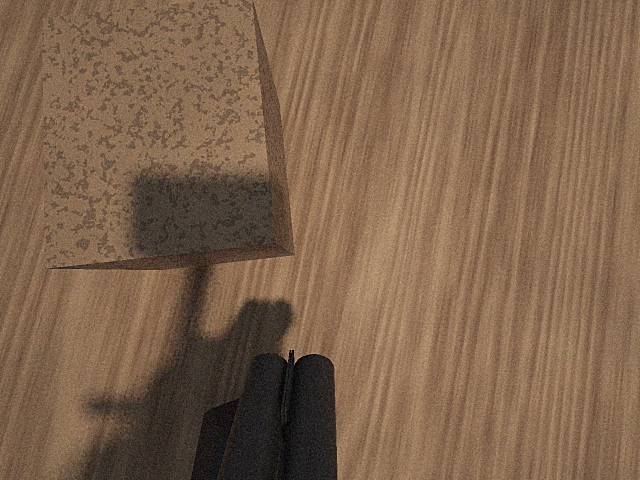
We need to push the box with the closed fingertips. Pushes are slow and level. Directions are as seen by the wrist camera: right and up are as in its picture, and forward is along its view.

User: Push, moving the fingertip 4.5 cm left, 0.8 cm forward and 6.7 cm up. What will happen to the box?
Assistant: It slides along with almost no turn.

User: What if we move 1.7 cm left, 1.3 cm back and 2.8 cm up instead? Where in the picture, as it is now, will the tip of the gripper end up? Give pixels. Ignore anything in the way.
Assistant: (234, 297)

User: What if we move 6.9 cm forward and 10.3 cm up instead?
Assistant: (303, 141)

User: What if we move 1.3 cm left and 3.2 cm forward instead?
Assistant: (271, 338)

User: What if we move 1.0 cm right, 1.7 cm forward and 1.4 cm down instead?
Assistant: (320, 383)

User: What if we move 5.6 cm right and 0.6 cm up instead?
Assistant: (451, 352)

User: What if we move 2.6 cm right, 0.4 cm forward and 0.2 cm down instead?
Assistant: (364, 369)

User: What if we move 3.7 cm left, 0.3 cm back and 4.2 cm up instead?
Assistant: (184, 251)

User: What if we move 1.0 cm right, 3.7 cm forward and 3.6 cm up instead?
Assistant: (321, 259)
